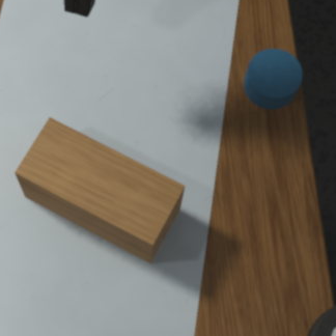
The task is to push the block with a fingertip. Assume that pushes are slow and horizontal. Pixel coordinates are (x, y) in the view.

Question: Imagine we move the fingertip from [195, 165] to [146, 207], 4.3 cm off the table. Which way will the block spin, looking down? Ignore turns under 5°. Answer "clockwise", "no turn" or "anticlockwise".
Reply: clockwise
